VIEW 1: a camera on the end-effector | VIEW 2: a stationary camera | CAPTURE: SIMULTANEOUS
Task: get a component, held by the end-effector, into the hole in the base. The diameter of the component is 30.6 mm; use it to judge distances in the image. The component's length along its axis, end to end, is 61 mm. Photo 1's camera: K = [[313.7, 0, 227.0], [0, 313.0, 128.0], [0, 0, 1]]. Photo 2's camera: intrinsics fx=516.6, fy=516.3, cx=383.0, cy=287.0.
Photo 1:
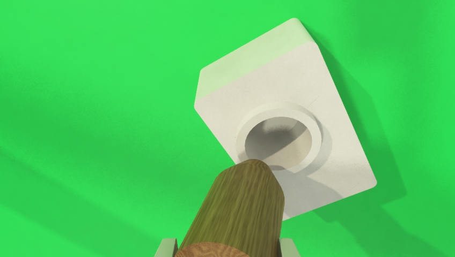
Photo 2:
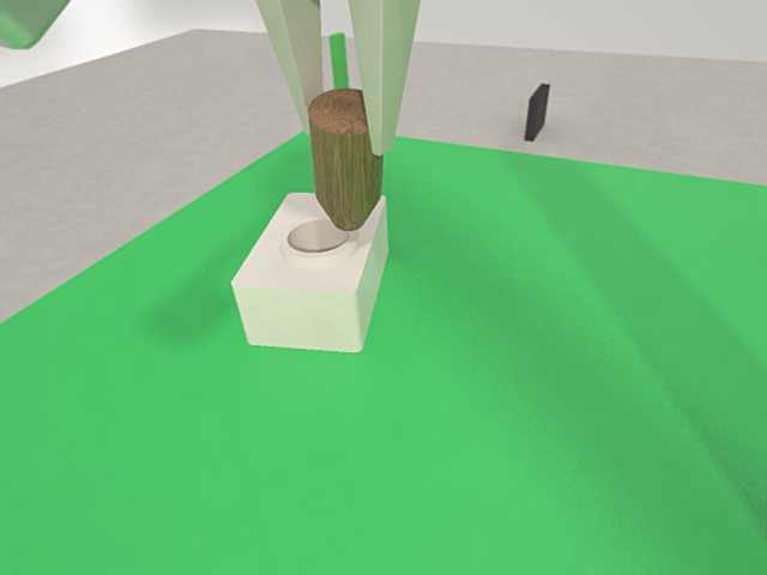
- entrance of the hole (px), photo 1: (278, 145)
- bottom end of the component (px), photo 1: (254, 174)
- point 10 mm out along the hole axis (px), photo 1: (281, 158)
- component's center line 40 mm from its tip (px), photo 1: (235, 233)
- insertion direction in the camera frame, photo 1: [0.00, -0.55, 0.83]
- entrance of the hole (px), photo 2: (318, 235)
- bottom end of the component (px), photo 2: (348, 219)
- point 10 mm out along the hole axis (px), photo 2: (316, 217)
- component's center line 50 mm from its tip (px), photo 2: (347, 133)
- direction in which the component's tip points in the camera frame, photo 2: [-0.04, 0.59, 0.80]
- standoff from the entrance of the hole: 7.6 mm
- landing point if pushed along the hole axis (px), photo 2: (350, 232)
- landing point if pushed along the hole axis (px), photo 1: (253, 163)
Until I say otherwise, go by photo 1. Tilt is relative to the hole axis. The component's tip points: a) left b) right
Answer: b
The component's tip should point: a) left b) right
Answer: a
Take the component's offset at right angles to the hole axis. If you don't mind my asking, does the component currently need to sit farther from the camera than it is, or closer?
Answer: closer
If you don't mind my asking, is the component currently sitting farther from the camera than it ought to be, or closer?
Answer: farther
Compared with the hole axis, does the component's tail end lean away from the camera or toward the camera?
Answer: toward
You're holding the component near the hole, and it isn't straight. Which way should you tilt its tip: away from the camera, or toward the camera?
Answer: toward
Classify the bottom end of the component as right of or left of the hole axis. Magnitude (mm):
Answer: left, 12.9 mm
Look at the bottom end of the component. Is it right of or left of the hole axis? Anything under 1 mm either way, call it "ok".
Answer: left
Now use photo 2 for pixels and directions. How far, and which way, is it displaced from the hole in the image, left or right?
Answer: 15.7 mm right
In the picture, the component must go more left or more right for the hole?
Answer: More left
